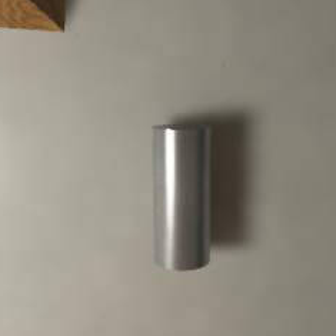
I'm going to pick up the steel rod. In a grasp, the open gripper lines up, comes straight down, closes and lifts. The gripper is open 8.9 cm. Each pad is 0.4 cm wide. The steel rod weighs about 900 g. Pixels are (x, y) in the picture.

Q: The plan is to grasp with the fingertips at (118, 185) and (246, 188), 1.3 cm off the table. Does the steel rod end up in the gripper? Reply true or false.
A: true
